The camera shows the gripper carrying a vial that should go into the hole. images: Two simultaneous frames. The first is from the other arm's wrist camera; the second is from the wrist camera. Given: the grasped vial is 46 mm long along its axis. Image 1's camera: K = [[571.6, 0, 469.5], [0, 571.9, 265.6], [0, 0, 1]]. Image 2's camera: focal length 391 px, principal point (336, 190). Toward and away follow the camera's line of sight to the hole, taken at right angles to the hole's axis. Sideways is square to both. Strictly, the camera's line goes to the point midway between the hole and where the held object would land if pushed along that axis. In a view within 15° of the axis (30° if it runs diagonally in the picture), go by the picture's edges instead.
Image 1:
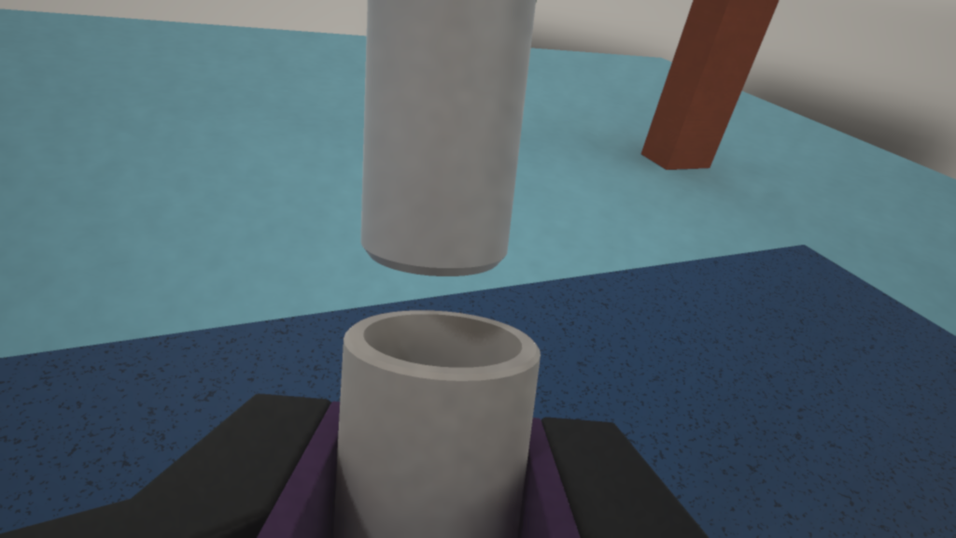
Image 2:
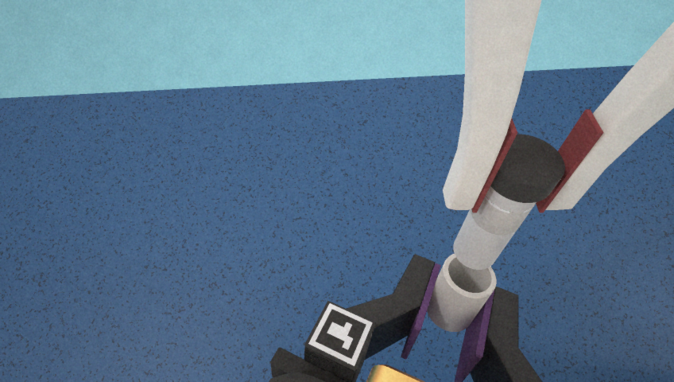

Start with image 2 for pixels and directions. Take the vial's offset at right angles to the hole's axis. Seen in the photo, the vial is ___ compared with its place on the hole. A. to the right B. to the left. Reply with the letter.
B

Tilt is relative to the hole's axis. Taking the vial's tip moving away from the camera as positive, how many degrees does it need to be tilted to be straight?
-7°

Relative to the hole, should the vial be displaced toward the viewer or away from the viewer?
Toward the viewer

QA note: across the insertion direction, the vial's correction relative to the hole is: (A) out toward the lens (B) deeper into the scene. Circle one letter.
A

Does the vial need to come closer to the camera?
Yes.
